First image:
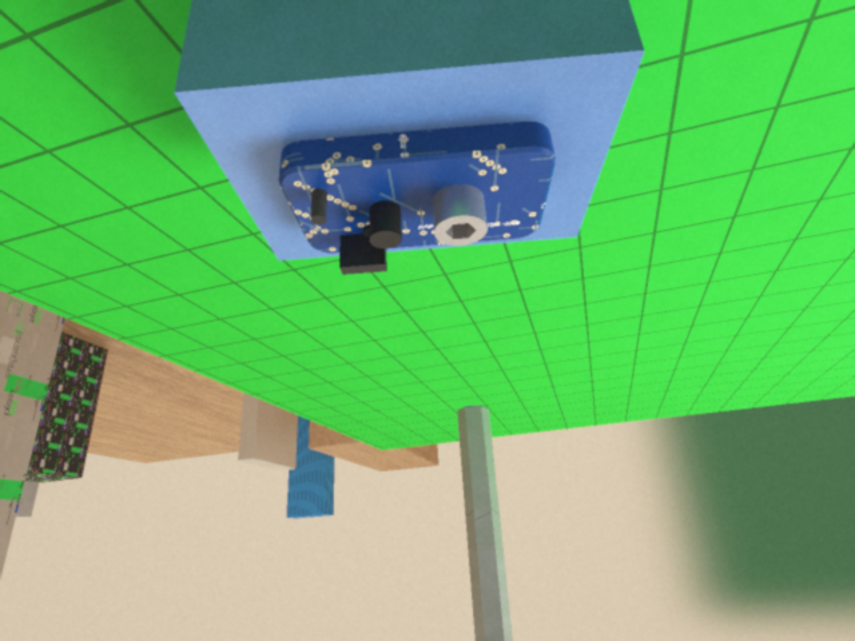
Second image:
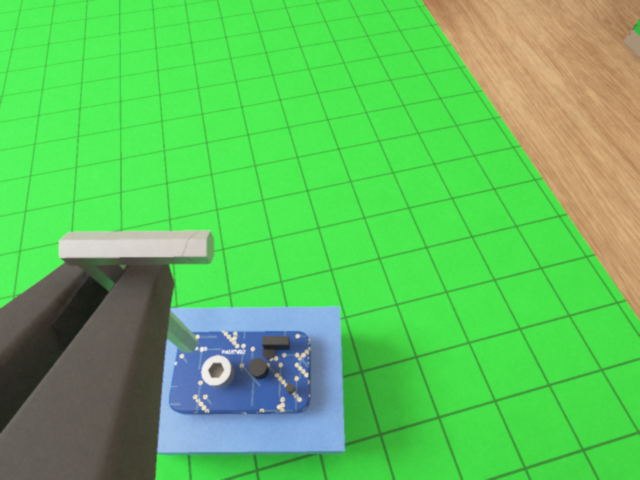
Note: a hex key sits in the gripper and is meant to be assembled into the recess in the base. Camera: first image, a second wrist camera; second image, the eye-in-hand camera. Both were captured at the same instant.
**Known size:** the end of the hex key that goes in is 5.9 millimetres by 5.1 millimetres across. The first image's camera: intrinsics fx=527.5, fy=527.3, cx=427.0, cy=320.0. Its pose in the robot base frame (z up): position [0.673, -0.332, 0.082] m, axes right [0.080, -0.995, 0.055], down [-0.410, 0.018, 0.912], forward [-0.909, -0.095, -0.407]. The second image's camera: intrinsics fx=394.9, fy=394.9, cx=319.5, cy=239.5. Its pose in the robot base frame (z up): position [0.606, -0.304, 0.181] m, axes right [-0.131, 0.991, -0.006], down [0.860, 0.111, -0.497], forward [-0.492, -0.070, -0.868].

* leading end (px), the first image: (472, 408)
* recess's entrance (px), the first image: (460, 231)
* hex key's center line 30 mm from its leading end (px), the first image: (489, 588)
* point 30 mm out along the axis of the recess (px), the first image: (473, 362)
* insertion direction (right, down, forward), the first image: [-0.06, -0.91, 0.41]
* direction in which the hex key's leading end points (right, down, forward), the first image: [-0.06, -0.91, 0.41]
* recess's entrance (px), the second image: (216, 370)
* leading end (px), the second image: (189, 344)
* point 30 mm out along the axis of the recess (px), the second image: (195, 351)
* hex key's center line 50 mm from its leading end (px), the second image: (118, 278)
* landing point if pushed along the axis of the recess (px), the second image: (218, 370)
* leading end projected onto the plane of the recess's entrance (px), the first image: (456, 231)
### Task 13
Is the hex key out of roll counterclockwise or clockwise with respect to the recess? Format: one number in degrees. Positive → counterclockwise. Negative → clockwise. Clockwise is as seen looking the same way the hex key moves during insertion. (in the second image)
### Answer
0
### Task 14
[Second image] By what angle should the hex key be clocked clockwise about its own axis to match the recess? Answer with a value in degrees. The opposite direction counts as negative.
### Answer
0
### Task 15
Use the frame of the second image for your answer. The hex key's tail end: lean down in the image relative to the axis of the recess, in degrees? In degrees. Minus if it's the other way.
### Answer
0
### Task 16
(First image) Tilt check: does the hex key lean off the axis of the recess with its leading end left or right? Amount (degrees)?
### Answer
0 degrees
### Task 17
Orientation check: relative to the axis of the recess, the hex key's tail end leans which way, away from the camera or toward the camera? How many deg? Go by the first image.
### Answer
0 degrees
